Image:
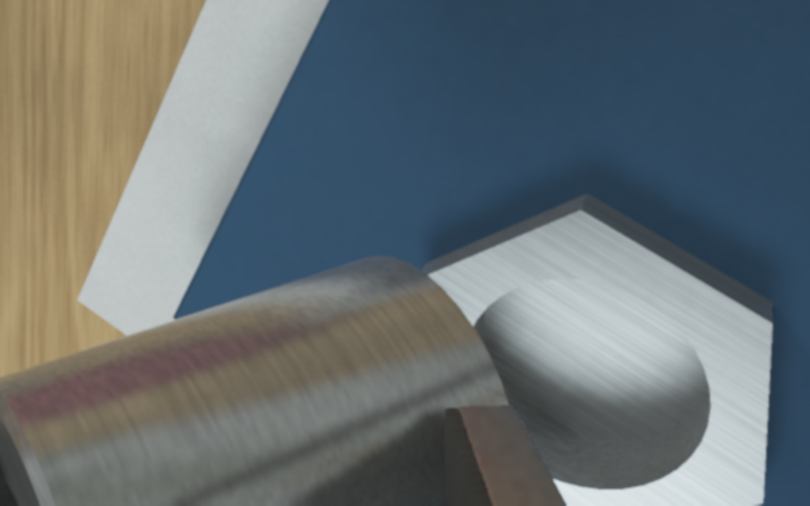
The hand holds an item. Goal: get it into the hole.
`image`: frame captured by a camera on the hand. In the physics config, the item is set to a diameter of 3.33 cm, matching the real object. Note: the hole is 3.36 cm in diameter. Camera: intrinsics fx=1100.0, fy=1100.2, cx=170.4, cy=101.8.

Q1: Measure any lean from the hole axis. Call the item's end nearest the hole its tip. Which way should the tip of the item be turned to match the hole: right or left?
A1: Left
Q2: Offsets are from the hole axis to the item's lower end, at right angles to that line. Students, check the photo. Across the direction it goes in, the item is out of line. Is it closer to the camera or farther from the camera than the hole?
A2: Closer
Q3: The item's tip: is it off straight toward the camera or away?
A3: Toward, by 13°.
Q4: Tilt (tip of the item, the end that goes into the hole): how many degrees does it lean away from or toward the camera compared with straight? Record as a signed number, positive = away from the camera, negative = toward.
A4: -13°
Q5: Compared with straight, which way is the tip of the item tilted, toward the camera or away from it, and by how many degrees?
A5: Toward the camera, 13°
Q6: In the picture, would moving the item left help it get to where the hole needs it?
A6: No
